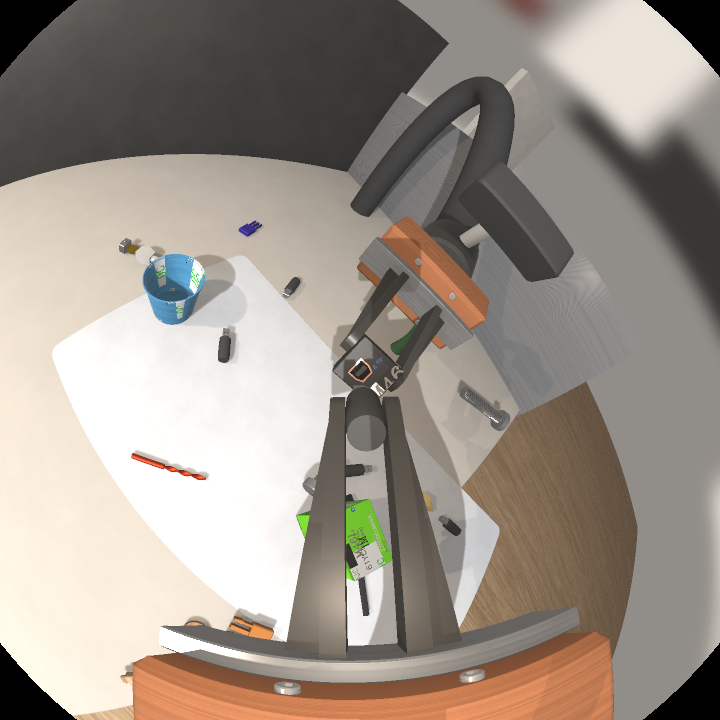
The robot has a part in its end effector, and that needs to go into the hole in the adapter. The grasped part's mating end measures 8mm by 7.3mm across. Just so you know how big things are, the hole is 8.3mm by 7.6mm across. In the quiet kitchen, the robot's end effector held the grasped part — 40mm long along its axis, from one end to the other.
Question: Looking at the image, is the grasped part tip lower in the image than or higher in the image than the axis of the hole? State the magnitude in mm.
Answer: Lower, 6 mm
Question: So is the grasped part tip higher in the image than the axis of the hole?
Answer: No
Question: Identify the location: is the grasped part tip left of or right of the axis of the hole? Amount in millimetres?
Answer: 0 mm
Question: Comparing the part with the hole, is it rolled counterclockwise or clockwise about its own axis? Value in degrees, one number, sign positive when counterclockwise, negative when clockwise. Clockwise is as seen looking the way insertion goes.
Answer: 43
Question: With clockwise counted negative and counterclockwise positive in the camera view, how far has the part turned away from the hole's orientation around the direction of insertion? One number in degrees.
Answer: +43°
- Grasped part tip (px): (361, 394)
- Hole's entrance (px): (361, 371)
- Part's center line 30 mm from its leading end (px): (365, 421)
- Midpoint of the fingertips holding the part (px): (363, 402)
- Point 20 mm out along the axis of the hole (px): (362, 381)
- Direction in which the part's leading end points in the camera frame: [-0.03, -0.18, 0.98]
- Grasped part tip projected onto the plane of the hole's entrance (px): (360, 382)
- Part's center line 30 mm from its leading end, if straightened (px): (365, 421)
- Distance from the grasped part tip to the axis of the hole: 6 mm
